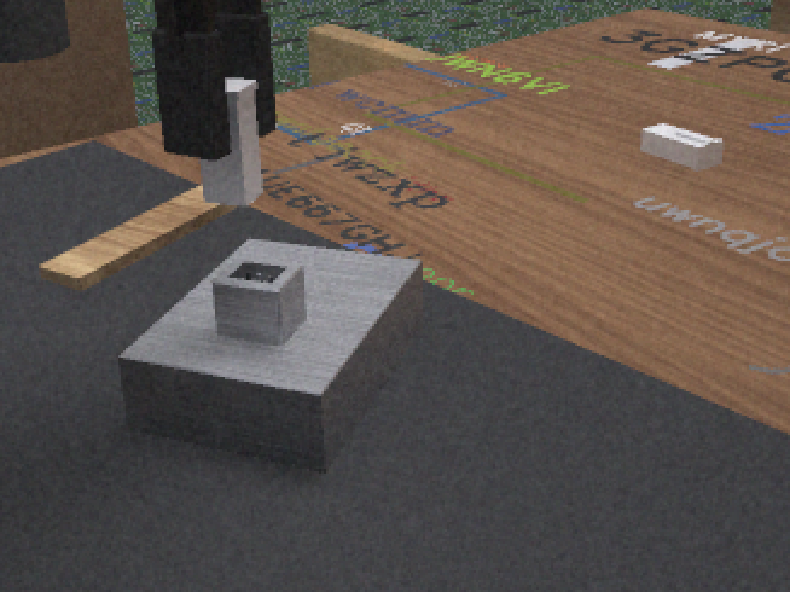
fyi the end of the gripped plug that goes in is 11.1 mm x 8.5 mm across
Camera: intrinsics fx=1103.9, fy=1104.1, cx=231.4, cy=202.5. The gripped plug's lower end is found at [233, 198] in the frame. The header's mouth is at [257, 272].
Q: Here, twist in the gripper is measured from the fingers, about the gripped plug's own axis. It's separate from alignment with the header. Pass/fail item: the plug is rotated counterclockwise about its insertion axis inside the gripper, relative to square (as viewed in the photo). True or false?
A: True
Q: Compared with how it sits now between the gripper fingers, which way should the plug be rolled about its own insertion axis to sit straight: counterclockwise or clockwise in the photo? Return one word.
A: clockwise
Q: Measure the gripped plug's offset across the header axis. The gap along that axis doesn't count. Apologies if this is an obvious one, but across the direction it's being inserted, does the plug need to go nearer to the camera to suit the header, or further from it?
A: further
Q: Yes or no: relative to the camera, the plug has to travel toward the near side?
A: No
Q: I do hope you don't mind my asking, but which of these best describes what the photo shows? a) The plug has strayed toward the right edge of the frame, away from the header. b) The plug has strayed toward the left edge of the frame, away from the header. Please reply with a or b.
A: b
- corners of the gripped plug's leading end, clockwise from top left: [204, 202], [221, 189], [263, 193], [246, 207]
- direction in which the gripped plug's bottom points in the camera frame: [0.09, 0.92, 0.38]
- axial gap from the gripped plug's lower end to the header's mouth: 21 mm
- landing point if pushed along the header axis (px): [240, 278]
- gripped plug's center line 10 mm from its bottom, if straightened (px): [230, 157]
